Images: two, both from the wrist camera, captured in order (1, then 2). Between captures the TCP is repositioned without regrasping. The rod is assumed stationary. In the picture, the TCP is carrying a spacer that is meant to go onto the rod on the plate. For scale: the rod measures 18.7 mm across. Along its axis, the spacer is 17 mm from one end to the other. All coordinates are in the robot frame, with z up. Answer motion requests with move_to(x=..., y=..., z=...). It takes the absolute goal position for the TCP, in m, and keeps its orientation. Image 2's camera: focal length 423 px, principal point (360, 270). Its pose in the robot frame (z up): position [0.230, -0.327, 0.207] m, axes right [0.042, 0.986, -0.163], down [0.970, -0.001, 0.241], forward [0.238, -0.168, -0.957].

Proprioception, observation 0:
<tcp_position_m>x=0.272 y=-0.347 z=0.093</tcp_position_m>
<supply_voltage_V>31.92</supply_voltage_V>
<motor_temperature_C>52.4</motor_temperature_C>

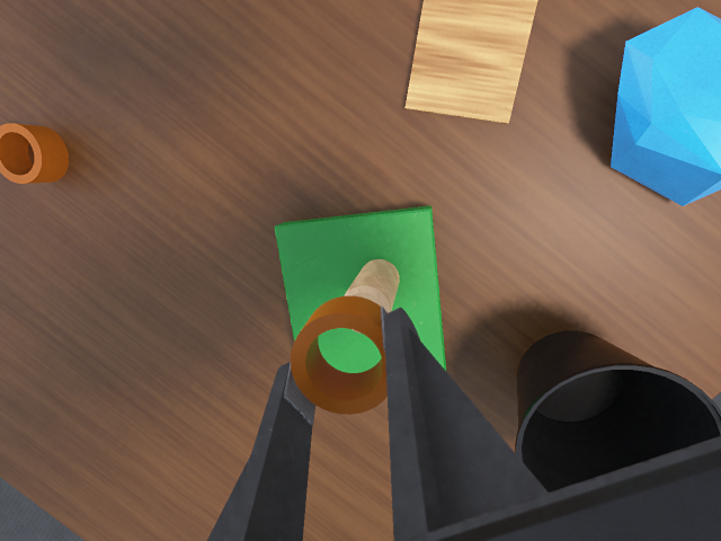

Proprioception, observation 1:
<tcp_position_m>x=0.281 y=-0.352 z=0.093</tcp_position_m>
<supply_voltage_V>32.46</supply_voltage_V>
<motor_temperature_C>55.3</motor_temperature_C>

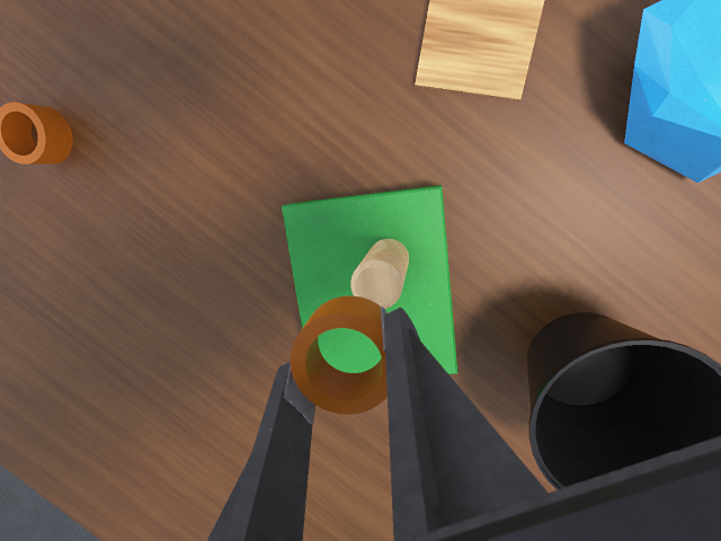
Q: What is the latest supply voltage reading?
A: 32.46 V

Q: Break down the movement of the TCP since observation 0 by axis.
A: x=0.009 y=-0.005 z=0.000

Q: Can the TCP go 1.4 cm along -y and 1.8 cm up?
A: move_to(x=0.281, y=-0.366, z=0.111)
